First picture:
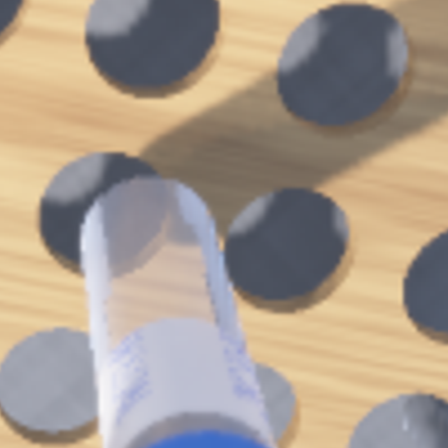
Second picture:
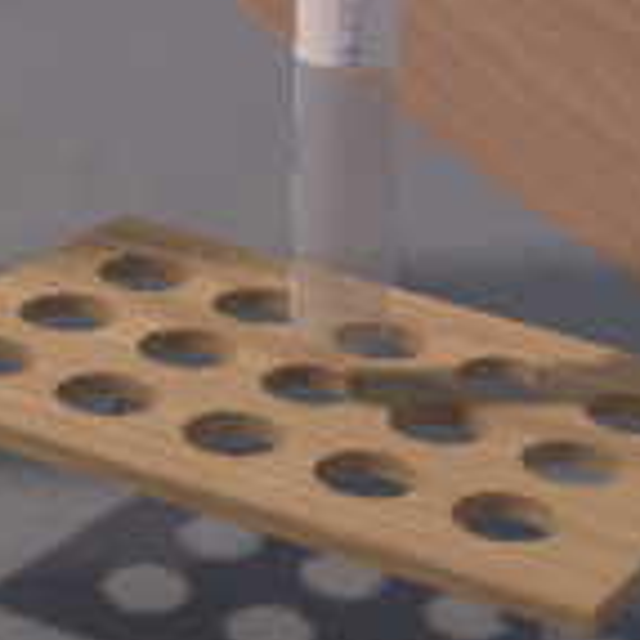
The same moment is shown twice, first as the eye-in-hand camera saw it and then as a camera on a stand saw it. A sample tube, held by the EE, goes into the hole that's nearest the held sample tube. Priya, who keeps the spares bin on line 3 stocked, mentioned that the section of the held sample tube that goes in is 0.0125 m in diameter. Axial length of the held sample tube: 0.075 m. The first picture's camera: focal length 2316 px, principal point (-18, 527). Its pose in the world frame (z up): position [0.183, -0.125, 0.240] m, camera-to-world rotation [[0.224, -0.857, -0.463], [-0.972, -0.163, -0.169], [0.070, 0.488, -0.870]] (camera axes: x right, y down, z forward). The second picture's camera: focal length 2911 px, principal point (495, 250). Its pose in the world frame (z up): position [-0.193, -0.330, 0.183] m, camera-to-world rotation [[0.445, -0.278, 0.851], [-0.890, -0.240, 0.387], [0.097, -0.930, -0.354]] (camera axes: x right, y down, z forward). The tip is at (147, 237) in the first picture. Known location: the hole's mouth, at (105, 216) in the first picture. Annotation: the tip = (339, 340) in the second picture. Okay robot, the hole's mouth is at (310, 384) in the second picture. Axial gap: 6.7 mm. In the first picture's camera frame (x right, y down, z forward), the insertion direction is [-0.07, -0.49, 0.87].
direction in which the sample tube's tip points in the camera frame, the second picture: [-0.04, 0.96, 0.29]
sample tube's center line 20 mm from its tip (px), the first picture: (162, 314)
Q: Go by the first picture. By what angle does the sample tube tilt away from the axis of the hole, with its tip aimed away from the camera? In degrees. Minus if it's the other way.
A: 4
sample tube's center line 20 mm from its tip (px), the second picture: (343, 188)
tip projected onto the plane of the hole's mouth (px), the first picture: (138, 211)
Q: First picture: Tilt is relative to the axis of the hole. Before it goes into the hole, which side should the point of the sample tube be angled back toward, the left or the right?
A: It should be angled back toward the left.
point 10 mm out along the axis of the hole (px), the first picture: (117, 256)
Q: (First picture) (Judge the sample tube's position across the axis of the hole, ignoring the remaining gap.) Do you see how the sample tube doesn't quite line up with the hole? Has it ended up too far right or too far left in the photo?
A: It's ended up too far right.
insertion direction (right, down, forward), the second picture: [-0.10, 0.93, 0.35]
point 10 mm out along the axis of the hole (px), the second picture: (316, 312)
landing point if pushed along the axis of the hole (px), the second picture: (335, 388)
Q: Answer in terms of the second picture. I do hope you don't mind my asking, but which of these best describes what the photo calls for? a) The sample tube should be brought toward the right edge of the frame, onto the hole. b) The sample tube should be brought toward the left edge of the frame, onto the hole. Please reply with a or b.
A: b
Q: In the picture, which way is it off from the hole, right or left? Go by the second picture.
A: right
